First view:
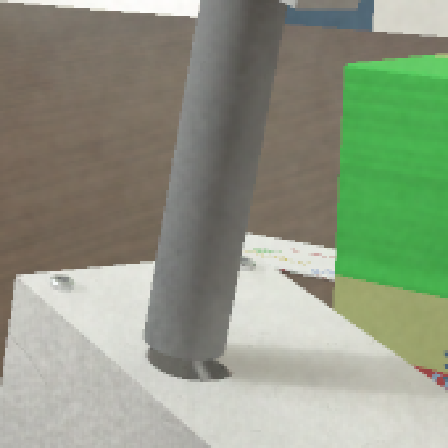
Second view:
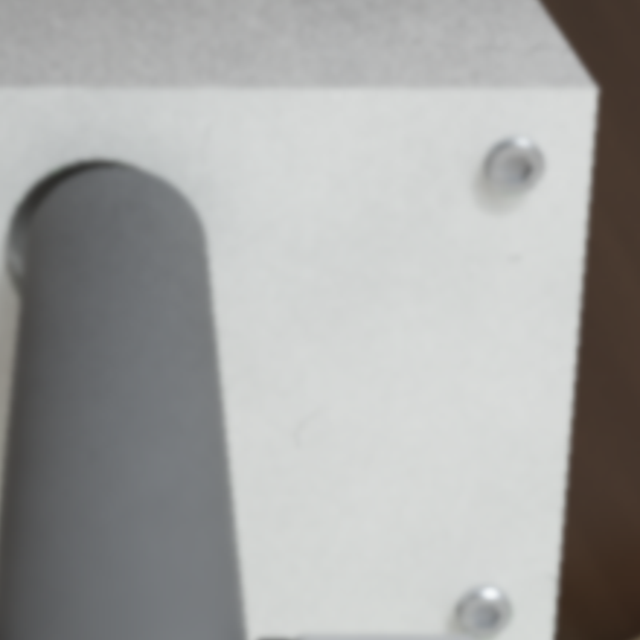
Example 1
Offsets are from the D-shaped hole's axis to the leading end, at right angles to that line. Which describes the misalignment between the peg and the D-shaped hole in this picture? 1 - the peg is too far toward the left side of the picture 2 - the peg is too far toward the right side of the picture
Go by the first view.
1
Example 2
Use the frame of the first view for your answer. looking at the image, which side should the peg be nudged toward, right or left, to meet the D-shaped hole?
right
